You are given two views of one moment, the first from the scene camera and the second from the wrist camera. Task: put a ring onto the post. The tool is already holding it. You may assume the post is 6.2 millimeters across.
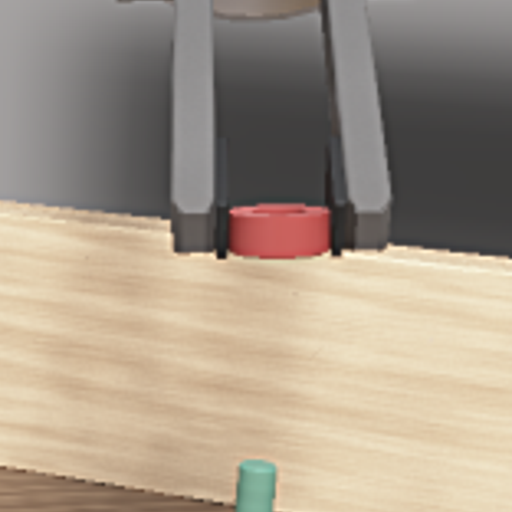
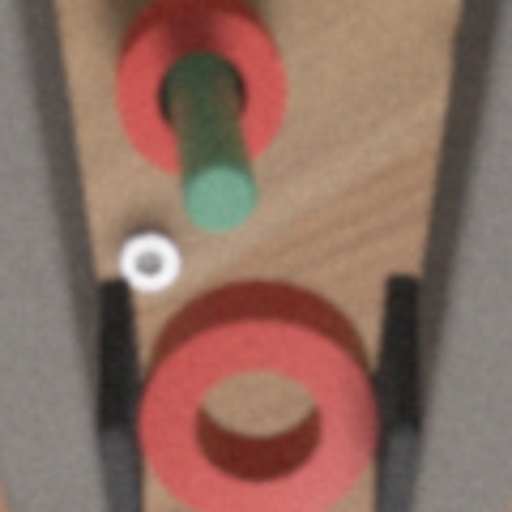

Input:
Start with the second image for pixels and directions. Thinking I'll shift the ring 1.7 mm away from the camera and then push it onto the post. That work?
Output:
No. Tilt the ring's tail end 5° right, pivoting on its leading end. Then make that move, and guide it straight on.
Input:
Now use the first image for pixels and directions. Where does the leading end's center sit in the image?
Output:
(278, 251)
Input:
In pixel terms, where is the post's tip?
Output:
(258, 463)
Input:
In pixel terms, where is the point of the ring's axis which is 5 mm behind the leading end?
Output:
(278, 219)
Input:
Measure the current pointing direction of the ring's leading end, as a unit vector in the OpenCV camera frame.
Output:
[0.02, 0.97, 0.24]
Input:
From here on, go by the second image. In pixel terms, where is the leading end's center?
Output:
(258, 380)
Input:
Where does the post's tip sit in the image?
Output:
(220, 199)
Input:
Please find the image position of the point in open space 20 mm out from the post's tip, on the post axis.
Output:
(241, 312)
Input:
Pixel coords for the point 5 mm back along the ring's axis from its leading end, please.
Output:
(258, 418)
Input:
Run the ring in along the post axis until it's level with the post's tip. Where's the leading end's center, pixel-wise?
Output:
(221, 179)
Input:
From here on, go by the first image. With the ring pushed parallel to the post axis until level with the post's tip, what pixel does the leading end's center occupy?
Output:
(258, 461)
